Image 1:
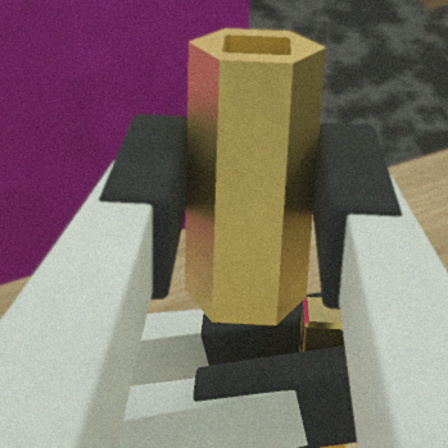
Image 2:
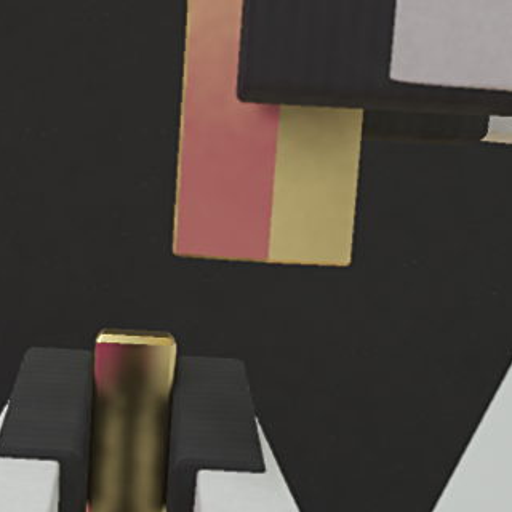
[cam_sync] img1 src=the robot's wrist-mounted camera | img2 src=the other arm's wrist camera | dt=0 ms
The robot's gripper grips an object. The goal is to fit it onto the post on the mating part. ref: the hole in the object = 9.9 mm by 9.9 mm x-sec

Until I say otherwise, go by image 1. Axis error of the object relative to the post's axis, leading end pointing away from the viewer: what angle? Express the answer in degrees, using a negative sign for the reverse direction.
0
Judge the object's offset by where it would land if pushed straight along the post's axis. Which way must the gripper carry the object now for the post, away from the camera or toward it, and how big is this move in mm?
Away from the camera, 13.1 mm.
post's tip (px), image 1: (330, 310)
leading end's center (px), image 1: (245, 295)
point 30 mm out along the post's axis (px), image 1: (343, 158)
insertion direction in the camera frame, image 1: [-0.03, 0.93, 0.37]
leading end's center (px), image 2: (256, 259)
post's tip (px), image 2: (136, 333)
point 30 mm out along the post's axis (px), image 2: (151, 76)
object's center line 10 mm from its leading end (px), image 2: (264, 162)
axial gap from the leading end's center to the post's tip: 9.8 mm
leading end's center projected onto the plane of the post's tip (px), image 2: (250, 353)
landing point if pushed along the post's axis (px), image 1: (243, 344)
